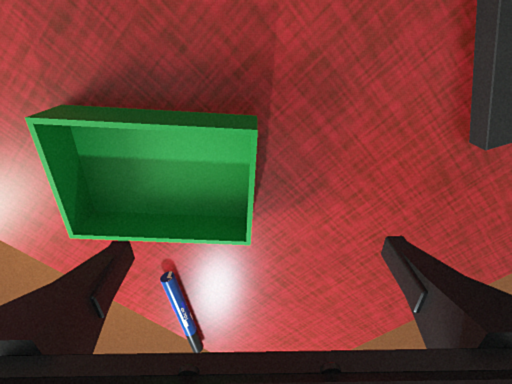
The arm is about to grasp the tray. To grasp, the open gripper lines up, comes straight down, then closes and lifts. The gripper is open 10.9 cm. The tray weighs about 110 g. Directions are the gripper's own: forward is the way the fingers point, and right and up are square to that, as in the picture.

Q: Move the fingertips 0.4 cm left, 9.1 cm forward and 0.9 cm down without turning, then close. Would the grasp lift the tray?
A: No

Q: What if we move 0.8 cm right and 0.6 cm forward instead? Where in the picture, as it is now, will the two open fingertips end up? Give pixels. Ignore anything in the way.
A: (156, 239) and (394, 235)

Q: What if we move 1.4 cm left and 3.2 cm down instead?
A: (121, 298) and (340, 294)
